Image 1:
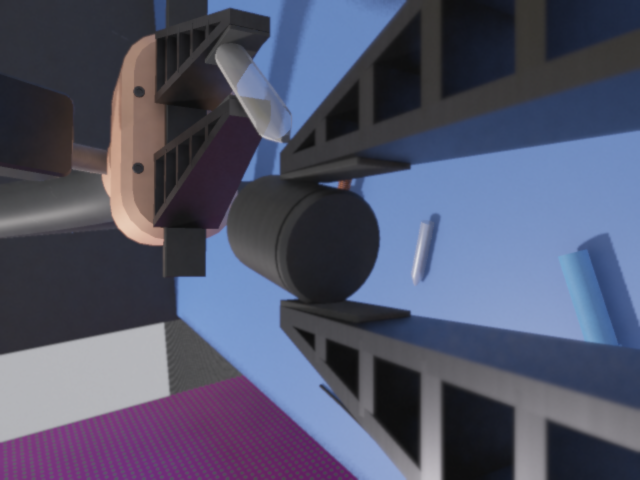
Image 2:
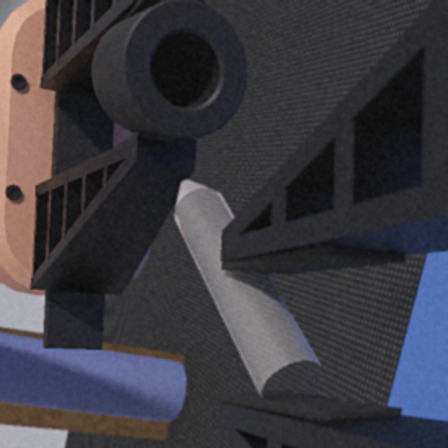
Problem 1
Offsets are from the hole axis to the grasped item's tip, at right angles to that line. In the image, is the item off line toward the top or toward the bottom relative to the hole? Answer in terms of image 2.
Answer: Toward the bottom

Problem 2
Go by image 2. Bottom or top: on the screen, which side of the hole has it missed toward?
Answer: bottom

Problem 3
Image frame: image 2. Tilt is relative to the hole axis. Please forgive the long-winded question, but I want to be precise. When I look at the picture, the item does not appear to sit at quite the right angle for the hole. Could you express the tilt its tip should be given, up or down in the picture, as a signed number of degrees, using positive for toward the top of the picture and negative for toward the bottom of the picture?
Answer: -27°

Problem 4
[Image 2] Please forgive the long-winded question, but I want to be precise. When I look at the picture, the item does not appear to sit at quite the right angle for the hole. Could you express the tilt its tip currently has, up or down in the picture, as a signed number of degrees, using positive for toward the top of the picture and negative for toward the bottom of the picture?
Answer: +27°
